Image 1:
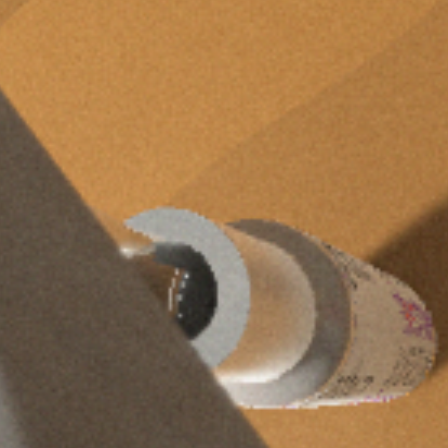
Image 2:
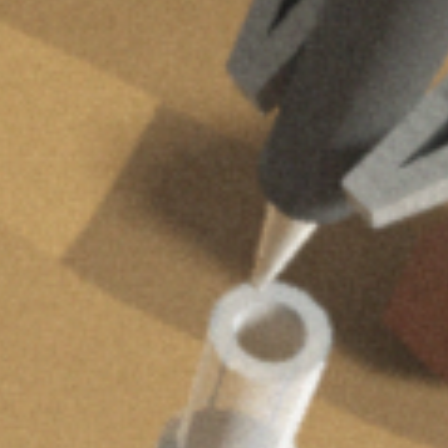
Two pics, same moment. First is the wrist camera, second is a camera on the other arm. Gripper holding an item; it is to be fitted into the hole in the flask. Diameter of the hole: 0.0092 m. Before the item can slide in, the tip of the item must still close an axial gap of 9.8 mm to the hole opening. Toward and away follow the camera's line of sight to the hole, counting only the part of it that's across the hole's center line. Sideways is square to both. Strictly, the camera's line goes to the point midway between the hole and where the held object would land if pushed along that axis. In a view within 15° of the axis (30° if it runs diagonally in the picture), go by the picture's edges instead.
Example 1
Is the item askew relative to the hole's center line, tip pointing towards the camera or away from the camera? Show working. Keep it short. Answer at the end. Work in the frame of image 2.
If it were straight, the item would be seen about 35° from end-on
It's seen about 24° from end-on
Its tail end leans 35 - 24 = 11° towards the camera, so its tip points away from the camera
Final answer: away

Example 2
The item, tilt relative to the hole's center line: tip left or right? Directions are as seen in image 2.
left
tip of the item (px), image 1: (147, 245)
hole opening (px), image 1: (167, 292)
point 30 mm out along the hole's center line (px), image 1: (44, 266)
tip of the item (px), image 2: (256, 287)
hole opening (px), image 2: (270, 331)
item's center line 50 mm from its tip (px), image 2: (365, 68)
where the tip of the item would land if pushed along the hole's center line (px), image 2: (242, 330)
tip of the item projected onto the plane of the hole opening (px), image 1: (179, 255)
